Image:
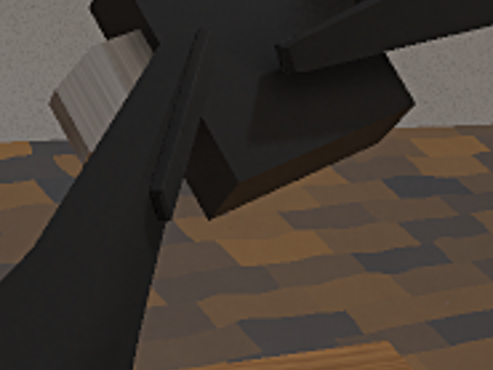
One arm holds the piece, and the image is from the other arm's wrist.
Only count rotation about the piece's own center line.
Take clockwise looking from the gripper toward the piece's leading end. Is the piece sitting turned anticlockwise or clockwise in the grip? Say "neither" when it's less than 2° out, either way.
Clockwise
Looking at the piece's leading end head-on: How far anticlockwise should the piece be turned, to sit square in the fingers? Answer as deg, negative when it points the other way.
-28
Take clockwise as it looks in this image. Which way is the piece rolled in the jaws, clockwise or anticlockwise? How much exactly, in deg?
28° anticlockwise
